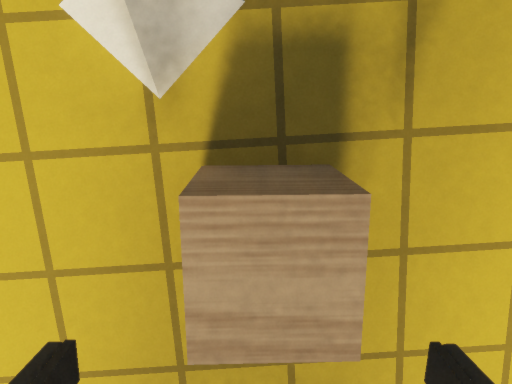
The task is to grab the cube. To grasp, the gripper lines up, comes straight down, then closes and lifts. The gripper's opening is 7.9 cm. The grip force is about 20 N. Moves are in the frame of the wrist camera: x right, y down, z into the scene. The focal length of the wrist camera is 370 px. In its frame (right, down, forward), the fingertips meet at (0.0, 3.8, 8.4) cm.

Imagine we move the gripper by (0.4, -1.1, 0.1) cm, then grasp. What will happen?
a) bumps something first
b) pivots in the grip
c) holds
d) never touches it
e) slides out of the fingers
d

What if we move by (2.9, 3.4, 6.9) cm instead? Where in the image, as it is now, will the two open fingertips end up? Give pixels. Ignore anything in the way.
(229, 365) and (418, 366)

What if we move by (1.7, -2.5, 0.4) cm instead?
(158, 244) and (488, 248)

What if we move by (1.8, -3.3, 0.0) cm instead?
(156, 214) and (501, 219)
